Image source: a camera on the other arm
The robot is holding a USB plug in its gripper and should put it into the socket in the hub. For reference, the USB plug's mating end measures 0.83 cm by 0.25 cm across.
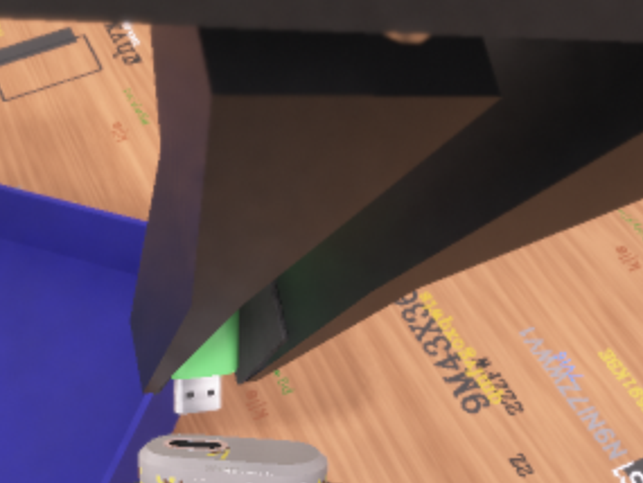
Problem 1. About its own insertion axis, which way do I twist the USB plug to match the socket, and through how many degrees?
Clockwise, through 32 degrees.

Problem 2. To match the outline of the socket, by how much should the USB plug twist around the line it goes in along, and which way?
Clockwise, 32°.

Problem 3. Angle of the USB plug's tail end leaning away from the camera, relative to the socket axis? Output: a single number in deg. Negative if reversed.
-1

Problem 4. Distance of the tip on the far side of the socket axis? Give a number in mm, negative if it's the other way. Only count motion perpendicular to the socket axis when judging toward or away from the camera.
2.4

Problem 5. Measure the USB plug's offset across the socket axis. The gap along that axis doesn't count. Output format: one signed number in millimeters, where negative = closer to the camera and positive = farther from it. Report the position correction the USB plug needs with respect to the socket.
-2.4

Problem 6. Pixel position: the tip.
[198, 410]

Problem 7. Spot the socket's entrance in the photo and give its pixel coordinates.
[195, 444]

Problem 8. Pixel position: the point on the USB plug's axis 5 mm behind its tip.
[198, 382]

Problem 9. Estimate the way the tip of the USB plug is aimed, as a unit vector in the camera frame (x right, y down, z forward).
[0.00, 0.95, 0.30]

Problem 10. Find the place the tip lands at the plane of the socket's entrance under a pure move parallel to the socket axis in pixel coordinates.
[198, 439]
